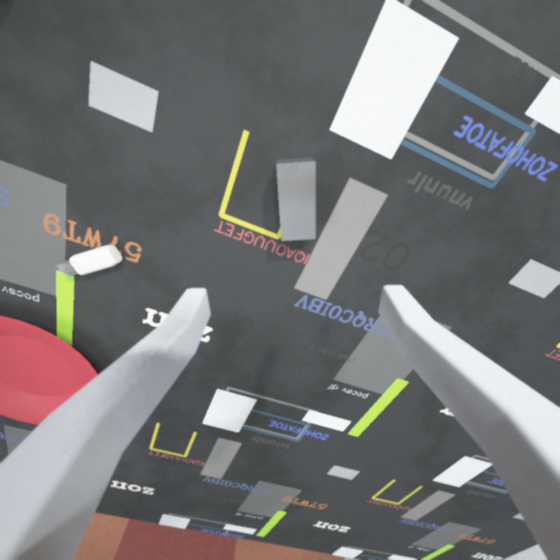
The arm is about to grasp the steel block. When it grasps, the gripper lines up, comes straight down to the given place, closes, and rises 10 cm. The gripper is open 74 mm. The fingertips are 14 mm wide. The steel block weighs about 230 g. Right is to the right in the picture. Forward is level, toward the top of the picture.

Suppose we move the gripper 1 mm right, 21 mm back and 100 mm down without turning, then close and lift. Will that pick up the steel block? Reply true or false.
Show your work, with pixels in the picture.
Open fingertips: (243, 252) and (337, 251)
Their height above the table: 9 mm
Way in: clear.
Between the pads: nothing. They close 8 mm to the side of it.
Answer: false

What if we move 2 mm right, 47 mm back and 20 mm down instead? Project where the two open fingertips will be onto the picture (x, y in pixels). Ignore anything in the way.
(230, 350) and (359, 348)

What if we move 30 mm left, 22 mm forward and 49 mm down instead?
(171, 218) and (305, 215)

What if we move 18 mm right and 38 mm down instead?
(257, 263) and (392, 261)

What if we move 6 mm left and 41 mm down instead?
(215, 261) and (346, 258)

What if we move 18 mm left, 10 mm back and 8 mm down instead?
(177, 310) and (333, 308)

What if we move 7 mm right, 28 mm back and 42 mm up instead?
(210, 437) and (425, 437)

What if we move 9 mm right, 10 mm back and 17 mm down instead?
(236, 299) and (384, 297)

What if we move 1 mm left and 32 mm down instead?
(221, 268) and (360, 266)
